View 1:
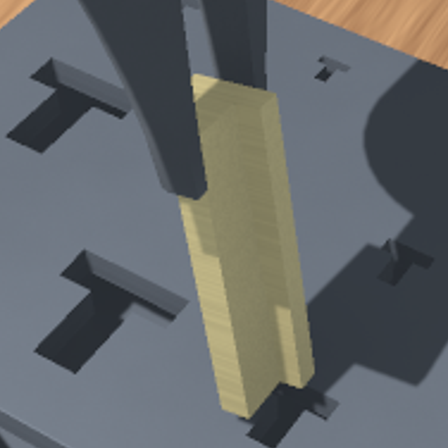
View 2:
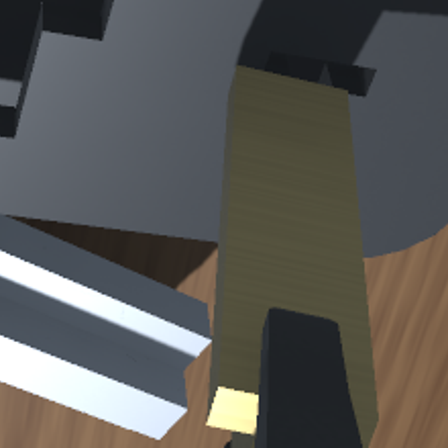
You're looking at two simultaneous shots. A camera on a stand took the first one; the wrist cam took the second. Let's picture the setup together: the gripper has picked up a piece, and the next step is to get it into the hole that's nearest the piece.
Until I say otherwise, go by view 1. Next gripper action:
Tilt the piece's rear end 5 deg right and 9 deg closer to the camera, pivoting on its tip. Move the piece 4.9 mm right and 2.8 mm closer to the camera. Then guide it straight in.
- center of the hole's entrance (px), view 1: (282, 413)
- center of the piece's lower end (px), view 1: (258, 386)
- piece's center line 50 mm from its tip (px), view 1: (222, 188)
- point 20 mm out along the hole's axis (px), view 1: (281, 353)
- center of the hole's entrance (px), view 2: (307, 104)
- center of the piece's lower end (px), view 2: (277, 125)
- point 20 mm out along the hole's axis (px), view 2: (329, 191)
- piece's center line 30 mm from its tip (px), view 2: (277, 248)
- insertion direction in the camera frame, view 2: [-0.14, -0.52, 0.84]
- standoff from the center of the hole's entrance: 5.8 mm
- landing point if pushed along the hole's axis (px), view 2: (272, 102)
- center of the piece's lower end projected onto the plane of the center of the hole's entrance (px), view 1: (258, 403)
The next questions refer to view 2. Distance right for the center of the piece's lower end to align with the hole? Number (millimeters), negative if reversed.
5.2
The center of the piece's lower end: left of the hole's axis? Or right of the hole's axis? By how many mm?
left, 5.2 mm
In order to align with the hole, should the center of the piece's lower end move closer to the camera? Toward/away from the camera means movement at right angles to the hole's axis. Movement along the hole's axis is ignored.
no
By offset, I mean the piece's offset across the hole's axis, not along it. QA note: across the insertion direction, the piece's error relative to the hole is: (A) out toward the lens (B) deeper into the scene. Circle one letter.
A
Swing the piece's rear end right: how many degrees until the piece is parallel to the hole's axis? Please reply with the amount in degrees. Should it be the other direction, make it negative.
6
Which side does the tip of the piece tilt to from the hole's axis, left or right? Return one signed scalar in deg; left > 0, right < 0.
-6
